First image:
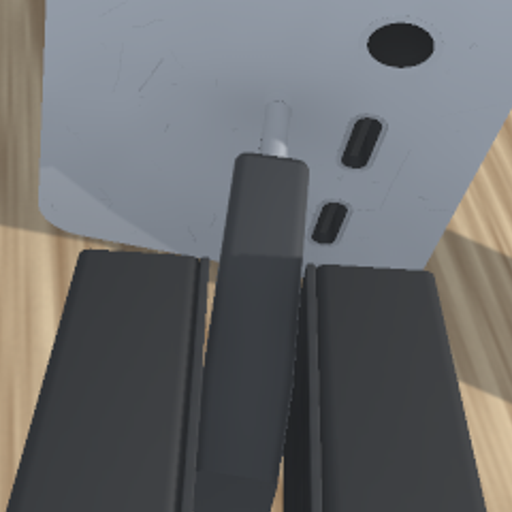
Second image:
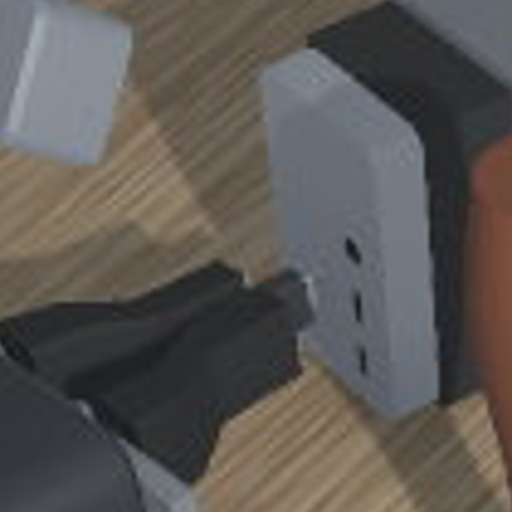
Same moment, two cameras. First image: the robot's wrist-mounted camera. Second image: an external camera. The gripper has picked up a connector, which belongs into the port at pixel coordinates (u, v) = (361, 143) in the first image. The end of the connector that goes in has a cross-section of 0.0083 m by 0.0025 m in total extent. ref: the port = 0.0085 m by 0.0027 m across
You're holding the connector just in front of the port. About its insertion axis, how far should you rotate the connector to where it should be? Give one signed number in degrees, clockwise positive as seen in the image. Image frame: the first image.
+5°
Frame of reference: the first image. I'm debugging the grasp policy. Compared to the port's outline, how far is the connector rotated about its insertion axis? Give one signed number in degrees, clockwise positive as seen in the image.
-5°
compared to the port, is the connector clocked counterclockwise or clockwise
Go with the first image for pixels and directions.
counterclockwise
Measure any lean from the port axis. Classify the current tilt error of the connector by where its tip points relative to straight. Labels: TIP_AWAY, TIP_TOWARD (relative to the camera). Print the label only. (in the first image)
TIP_TOWARD
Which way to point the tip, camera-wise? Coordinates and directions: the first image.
Away from the camera.
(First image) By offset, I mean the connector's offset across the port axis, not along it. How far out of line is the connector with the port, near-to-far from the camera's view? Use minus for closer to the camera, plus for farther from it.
-4.2 mm
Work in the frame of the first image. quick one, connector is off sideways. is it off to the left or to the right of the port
to the left
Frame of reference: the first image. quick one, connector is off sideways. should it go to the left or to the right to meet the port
to the right
